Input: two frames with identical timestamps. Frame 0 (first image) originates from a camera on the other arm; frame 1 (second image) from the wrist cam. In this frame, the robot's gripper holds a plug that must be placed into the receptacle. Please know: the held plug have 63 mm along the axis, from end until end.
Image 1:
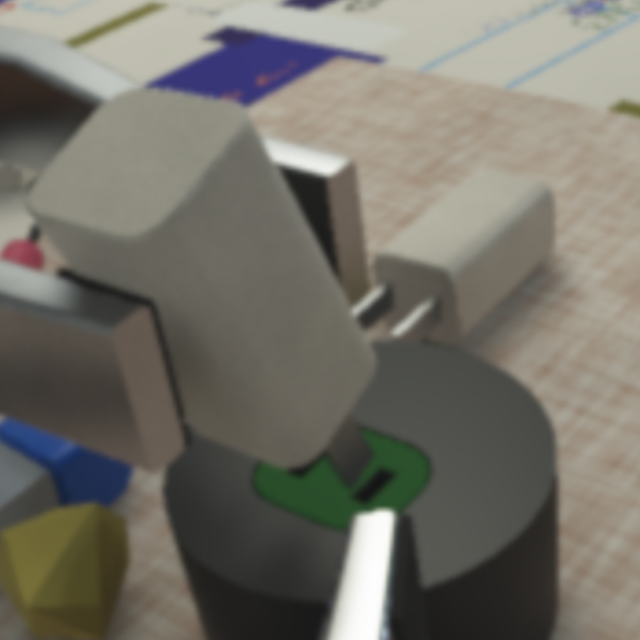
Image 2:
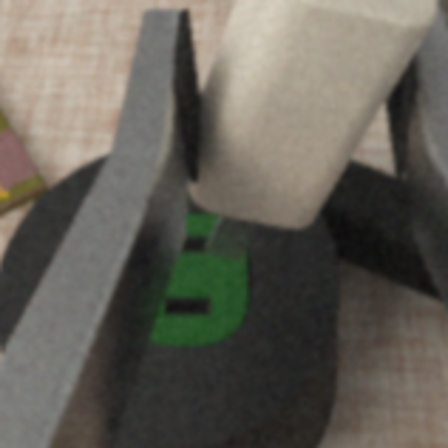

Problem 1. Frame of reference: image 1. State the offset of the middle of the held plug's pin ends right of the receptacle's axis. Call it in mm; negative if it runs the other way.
-1.9

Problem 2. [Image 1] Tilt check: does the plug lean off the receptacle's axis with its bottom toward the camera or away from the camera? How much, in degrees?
away, 14°

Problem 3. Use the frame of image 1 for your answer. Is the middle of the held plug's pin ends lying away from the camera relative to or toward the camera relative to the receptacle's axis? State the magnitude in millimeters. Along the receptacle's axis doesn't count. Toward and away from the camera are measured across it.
toward, 7.8 mm

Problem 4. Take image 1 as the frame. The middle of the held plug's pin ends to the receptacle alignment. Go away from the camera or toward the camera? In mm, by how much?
away, 7.8 mm

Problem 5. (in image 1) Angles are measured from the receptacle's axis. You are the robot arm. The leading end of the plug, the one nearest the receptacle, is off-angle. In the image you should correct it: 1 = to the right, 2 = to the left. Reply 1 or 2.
2

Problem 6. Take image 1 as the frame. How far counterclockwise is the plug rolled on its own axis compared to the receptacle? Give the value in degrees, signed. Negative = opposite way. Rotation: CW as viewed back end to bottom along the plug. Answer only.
-1

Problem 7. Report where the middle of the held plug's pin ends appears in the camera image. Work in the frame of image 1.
(325, 458)

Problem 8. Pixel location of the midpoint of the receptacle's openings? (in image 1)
(340, 472)

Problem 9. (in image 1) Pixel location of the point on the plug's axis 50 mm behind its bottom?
(180, 232)

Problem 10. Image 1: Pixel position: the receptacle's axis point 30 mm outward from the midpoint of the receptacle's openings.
(313, 312)

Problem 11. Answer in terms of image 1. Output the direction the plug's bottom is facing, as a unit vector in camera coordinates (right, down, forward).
[0.29, 0.45, 0.84]

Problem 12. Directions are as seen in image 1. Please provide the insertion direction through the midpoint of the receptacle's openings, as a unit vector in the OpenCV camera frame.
[0.10, 0.70, 0.71]

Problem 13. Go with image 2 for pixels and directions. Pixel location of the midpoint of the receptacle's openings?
(188, 274)

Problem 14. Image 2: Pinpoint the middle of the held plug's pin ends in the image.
(223, 223)

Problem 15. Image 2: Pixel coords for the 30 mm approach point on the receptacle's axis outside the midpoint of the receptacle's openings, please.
(169, 171)

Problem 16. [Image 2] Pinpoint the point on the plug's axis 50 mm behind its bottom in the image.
(320, 22)

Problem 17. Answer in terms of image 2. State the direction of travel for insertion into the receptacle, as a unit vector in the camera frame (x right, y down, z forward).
[0.12, 0.71, 0.69]

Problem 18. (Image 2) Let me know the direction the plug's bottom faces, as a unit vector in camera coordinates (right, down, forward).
[-0.22, 0.68, 0.70]

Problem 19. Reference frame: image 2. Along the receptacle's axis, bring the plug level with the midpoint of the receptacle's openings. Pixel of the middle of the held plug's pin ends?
(227, 254)

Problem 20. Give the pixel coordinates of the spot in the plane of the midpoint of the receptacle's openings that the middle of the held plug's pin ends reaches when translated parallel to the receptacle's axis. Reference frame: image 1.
(334, 507)
